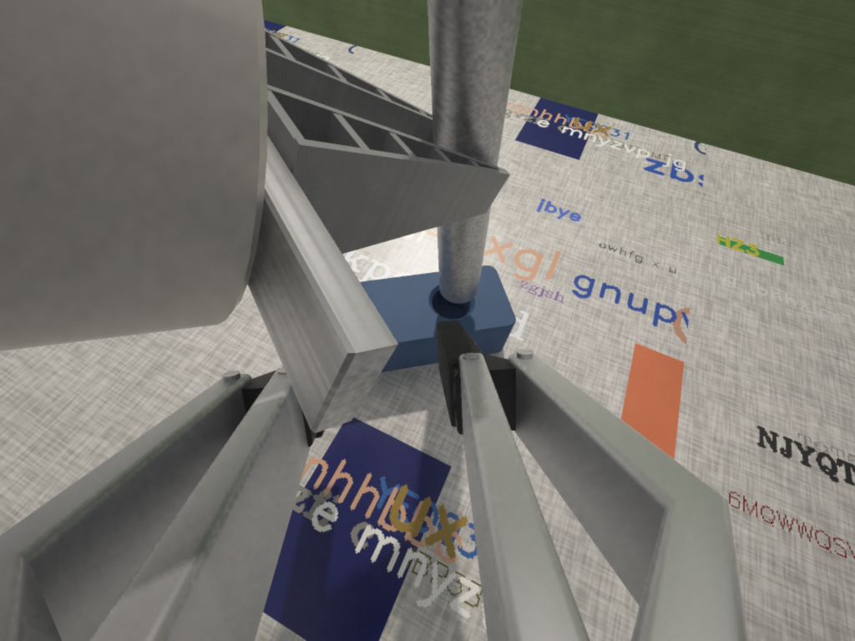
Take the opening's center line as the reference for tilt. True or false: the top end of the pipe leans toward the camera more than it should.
True

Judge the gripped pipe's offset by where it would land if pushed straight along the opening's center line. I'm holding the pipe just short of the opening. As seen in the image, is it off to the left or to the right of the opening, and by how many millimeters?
To the right, 1.9 mm

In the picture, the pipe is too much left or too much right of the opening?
Too much right

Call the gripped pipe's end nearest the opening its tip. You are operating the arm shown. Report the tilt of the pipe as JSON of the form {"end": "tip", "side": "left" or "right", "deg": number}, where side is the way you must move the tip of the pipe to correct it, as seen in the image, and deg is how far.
{"end": "tip", "side": "left", "deg": 4.3}

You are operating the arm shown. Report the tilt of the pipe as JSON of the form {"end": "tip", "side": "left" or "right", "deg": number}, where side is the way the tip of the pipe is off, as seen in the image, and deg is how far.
{"end": "tip", "side": "right", "deg": 4.3}
